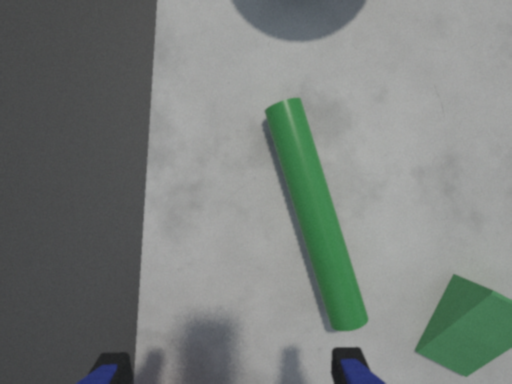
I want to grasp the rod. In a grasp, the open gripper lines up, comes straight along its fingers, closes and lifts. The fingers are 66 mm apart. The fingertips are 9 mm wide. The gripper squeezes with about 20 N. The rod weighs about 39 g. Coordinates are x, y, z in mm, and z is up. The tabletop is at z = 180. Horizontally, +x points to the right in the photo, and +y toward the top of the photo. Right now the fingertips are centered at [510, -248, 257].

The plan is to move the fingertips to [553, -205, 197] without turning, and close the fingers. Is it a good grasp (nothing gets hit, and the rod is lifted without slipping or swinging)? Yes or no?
No

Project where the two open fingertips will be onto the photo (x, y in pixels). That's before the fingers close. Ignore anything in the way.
[259, 218] and [384, 215]

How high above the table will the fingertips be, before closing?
17 mm
